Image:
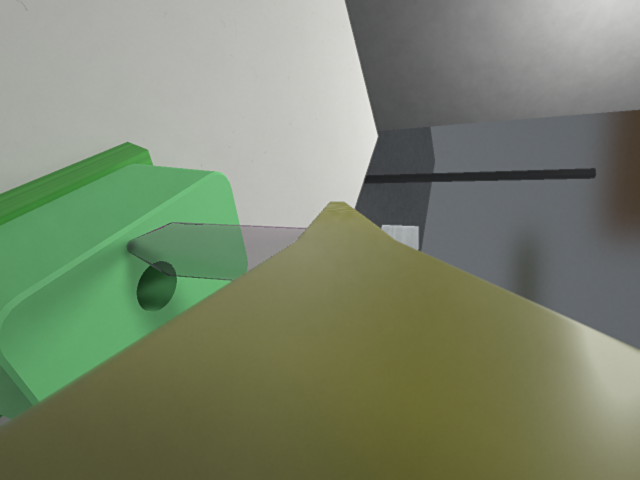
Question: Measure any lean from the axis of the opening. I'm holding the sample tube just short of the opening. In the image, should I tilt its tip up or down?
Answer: Up
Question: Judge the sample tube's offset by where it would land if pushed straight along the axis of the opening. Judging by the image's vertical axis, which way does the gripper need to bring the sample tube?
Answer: Down
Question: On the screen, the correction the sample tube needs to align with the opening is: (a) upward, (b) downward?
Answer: (b) downward
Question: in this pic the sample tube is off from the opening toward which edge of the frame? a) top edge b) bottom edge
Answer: a
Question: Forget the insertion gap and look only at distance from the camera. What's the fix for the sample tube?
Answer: Move it away from the camera.
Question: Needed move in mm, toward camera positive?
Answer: -16.3 mm
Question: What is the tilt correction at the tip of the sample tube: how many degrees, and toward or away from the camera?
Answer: 7° away from the camera
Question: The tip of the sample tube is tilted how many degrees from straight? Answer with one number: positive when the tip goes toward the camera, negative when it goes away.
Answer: +7°
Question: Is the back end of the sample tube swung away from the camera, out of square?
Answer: Yes
